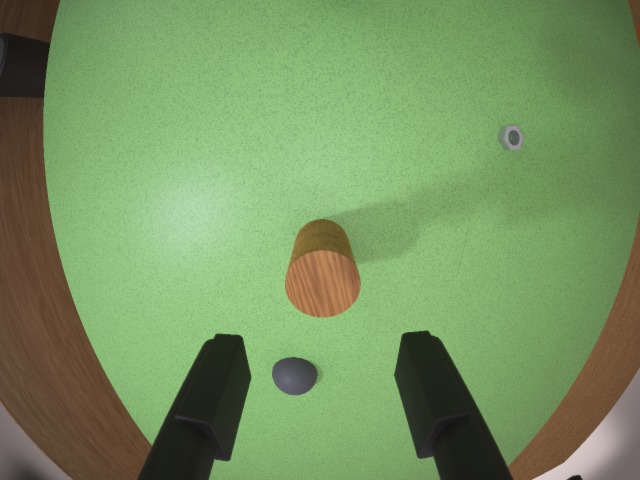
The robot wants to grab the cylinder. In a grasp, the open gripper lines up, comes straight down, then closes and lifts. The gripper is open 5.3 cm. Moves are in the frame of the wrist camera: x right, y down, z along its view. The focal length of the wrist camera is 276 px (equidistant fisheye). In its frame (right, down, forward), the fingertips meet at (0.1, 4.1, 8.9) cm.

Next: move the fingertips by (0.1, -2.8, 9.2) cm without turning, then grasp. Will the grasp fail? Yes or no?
No
